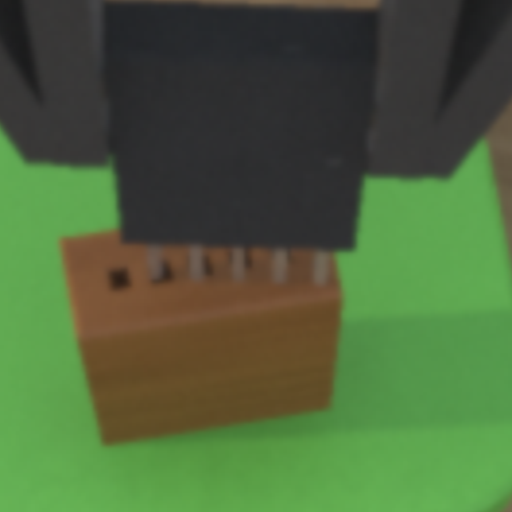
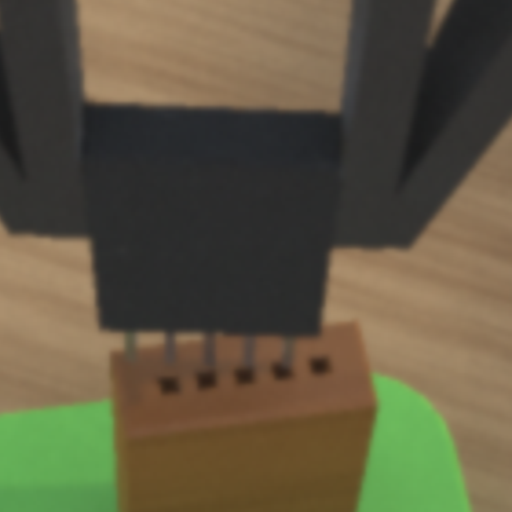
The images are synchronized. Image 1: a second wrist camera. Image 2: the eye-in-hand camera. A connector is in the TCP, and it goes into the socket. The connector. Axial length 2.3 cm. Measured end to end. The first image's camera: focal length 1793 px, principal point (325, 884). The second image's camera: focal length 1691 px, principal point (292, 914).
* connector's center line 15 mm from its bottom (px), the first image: (240, 127)
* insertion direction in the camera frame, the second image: [-0.07, 0.30, 0.95]
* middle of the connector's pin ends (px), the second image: (209, 360)
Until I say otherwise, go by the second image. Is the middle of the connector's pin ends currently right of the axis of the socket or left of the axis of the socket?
left
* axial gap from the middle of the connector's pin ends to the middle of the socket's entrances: 0.3 mm
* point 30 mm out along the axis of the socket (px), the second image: (272, 4)
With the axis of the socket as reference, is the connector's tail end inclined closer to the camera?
yes
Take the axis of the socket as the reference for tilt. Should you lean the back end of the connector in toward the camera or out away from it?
away
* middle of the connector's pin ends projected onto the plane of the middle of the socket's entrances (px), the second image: (209, 362)
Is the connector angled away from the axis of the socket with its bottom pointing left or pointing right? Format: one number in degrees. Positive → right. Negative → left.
1
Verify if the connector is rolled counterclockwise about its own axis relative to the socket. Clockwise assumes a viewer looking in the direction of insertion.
no
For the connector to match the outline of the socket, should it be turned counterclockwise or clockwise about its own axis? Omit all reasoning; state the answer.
counterclockwise
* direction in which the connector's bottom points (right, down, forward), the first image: [-0.06, 0.20, 0.98]
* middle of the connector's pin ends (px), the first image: (238, 276)
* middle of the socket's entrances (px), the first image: (200, 264)
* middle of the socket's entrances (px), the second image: (244, 374)
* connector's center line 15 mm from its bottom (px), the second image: (211, 222)
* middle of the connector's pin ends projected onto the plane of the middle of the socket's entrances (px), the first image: (238, 277)
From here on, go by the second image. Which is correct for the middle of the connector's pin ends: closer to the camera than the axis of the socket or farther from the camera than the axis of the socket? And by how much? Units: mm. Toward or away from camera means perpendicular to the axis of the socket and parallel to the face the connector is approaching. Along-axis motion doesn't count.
0.7 mm farther
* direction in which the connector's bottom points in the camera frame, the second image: [-0.06, 0.20, 0.98]
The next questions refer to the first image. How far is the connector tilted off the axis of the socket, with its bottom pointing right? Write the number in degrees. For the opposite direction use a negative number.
-1
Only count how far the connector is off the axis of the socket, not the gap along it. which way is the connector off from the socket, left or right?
right
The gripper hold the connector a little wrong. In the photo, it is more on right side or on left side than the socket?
Right side
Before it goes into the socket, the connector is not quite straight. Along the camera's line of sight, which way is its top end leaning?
Away from the camera
